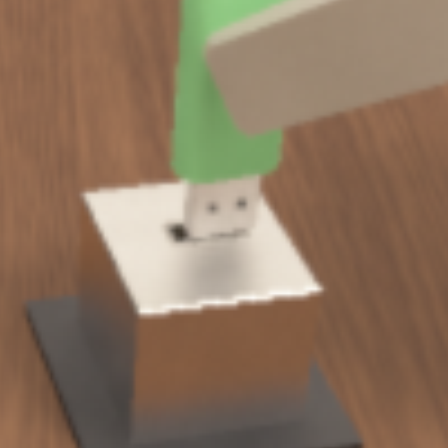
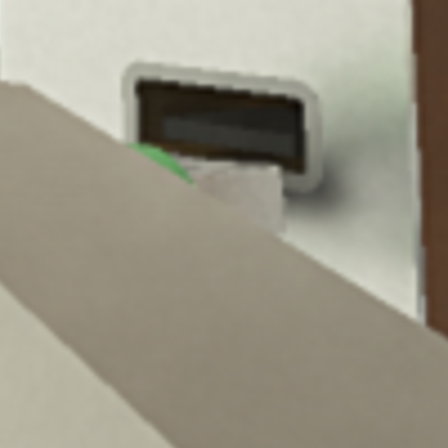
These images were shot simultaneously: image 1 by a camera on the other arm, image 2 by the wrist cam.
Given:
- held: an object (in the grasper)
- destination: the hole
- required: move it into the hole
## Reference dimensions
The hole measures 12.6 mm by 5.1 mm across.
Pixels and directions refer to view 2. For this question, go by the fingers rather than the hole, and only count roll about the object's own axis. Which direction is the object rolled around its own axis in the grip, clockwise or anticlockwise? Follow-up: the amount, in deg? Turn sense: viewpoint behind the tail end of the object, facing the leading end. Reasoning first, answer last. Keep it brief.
Across its leading end, its midline runs from (198, 159) to (206, 228)
Square in the fingers, that would run from (209, 162) to (194, 224)
So it's rolled about 22° anticlockwise
=> anticlockwise, 22°
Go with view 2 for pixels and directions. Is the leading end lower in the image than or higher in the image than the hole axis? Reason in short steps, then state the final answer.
Leading end at (202, 193), hole at (218, 124)
Gap along the axis ≈ 3.1 mm
Pushed straight in, it lands at (232, 189)
Its miss has a component of 67.4 px toward the bottom of the picture
Scale that way ≈ 15.47 px/mm
Offset = 67.4 / 15.47 = 4.4 mm
=> lower
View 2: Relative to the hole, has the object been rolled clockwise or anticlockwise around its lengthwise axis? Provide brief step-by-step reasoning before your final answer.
Across its leading end, its midline runs from (198, 159) to (206, 228)
Matched to the hole, that would run from (201, 160) to (203, 227)
So it's rolled about 5° anticlockwise
=> anticlockwise
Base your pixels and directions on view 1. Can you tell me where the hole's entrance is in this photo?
(205, 230)
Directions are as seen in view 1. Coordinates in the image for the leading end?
(219, 227)
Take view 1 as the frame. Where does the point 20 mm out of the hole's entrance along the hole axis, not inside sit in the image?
(214, 128)
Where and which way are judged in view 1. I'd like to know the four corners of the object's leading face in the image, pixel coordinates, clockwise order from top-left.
(182, 226), (246, 215), (256, 228), (191, 239)
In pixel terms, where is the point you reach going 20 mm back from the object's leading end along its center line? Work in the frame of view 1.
(228, 124)
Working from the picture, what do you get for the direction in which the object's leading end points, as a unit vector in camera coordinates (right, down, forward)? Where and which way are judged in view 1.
[-0.03, 0.77, 0.64]
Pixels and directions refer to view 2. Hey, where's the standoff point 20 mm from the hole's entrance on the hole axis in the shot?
(16, 147)
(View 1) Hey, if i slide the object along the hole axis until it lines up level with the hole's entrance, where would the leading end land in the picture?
(217, 242)
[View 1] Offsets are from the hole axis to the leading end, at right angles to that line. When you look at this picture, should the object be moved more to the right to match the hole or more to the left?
left
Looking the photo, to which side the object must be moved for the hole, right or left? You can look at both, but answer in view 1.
Left
